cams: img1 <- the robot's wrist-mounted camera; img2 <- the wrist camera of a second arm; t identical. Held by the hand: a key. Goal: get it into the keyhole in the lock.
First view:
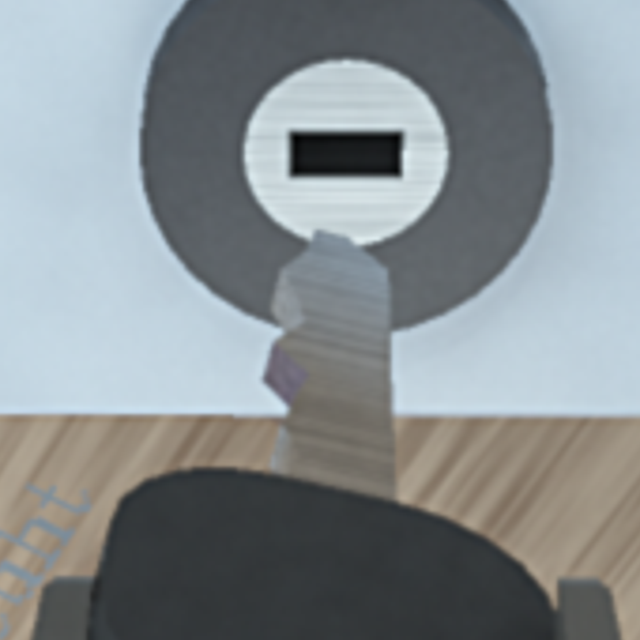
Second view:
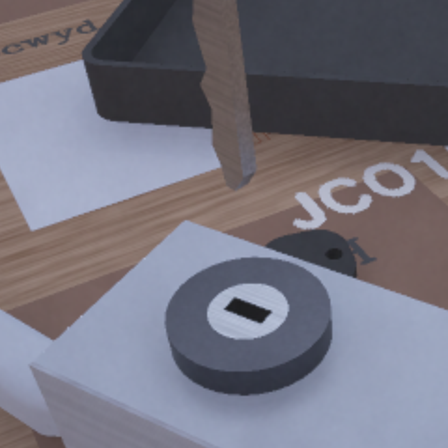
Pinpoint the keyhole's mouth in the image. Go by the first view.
[345, 154]
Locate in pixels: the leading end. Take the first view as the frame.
[326, 252]
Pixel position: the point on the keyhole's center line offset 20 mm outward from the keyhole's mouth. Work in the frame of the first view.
[347, 307]
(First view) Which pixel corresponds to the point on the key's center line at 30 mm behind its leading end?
[326, 546]
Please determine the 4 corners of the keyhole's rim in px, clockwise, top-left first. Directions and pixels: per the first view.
[288, 130], [404, 130], [403, 178], [288, 178]
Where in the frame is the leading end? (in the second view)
[237, 184]
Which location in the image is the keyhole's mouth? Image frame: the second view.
[247, 310]
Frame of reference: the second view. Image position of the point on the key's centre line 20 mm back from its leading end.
[216, 38]
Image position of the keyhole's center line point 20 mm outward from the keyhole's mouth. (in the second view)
[230, 198]
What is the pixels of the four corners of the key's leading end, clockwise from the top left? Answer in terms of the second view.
[226, 185], [239, 178], [248, 183], [235, 191]
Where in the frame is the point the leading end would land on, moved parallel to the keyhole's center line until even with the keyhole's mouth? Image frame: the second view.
[253, 295]
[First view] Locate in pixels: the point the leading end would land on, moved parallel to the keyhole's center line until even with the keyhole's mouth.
[326, 104]
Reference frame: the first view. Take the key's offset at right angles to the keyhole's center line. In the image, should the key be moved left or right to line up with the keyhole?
Right
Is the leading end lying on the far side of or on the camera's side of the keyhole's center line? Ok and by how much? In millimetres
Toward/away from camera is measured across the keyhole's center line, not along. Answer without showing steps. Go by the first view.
Camera's side, 3 mm
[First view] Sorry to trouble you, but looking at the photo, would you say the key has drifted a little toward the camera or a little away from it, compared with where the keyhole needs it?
toward
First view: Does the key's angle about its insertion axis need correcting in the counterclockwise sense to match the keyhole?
Yes.
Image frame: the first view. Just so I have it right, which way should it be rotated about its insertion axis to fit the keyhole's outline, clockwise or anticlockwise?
Anticlockwise
